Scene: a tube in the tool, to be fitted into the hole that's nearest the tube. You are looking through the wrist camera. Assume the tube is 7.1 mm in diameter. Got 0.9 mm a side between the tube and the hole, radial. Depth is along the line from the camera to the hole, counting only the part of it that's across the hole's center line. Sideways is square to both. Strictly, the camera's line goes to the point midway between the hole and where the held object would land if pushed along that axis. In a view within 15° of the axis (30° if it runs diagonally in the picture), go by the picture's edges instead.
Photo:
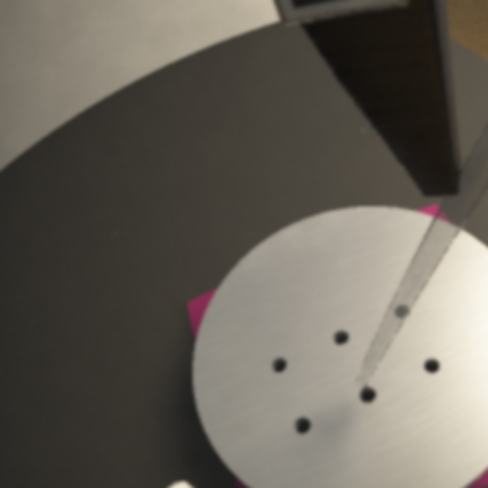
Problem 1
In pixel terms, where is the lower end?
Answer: [361, 381]
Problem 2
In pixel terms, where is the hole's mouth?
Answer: [367, 395]
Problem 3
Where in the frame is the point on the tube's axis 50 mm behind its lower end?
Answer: [382, 340]
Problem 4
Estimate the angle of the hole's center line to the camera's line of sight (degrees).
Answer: 22°
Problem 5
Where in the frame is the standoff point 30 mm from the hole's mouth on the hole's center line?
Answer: [360, 369]
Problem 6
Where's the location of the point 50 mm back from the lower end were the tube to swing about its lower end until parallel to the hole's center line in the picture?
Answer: [346, 328]
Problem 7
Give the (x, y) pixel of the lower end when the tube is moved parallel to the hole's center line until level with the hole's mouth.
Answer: [364, 392]
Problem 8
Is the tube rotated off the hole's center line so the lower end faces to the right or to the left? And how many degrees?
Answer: Left, 13°
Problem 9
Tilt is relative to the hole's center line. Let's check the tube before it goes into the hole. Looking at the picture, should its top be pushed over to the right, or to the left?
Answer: Left
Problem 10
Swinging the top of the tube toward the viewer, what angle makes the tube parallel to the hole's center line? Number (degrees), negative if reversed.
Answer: -10
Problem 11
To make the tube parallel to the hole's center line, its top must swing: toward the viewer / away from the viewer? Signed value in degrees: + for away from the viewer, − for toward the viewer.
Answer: 10
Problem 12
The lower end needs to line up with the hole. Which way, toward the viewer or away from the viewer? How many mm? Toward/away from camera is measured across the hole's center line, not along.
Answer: Toward, 2.0 mm
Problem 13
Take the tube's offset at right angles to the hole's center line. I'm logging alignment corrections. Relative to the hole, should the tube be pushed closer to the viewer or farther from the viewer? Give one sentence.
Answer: It should be pushed closer to the viewer.
